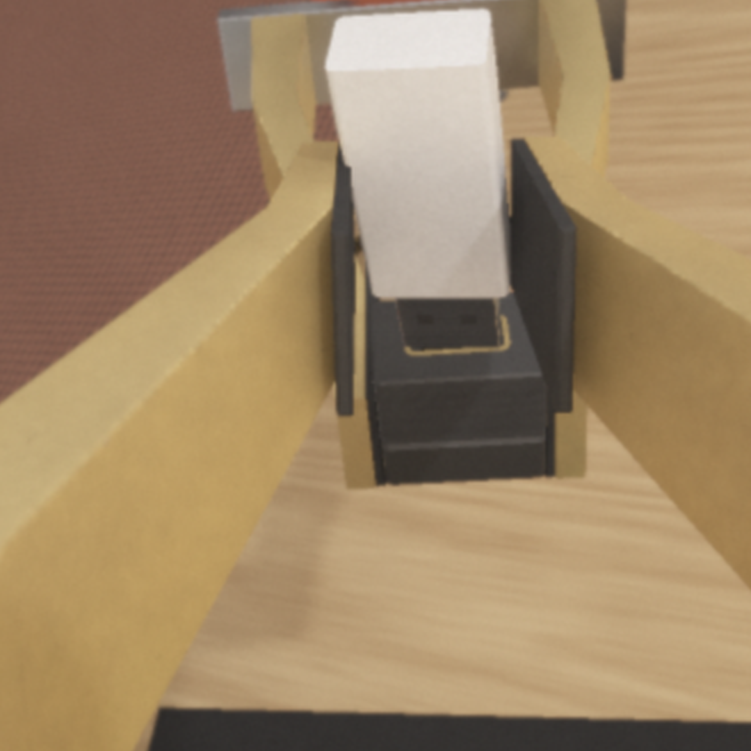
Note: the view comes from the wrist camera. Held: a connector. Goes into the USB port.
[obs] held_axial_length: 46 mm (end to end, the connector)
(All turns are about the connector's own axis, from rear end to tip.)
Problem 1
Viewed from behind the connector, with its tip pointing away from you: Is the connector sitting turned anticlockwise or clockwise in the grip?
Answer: clockwise

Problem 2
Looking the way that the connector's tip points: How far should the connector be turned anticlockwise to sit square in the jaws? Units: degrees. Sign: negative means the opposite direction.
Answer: 8

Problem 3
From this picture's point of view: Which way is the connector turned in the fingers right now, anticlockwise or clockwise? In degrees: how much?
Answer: clockwise, 8°

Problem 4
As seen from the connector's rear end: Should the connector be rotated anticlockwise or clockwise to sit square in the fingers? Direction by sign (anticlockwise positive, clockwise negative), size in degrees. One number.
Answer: 8
